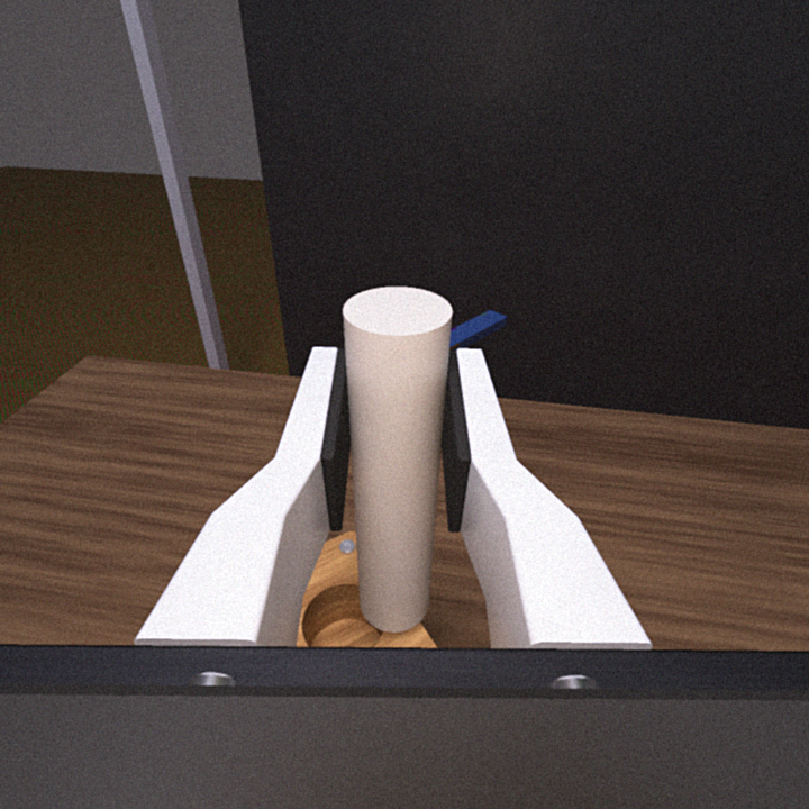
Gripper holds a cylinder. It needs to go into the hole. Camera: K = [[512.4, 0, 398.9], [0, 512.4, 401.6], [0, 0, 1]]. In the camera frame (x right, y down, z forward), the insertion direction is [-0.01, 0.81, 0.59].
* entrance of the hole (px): (343, 620)
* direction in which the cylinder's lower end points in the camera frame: [-0.01, 0.81, 0.59]
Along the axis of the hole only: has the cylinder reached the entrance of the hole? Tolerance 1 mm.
no
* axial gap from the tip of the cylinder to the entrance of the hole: 3.5 mm
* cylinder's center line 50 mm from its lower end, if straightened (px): (395, 462)
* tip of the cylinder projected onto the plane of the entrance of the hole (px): (394, 606)
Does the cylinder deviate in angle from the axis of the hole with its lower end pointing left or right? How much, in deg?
0°
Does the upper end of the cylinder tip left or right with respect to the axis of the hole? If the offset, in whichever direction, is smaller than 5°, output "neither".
neither
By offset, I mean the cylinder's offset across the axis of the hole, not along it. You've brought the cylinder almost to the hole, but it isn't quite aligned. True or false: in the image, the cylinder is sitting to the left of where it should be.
False
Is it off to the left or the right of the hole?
right
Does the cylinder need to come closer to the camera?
Yes.
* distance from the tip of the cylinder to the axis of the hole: 14.0 mm
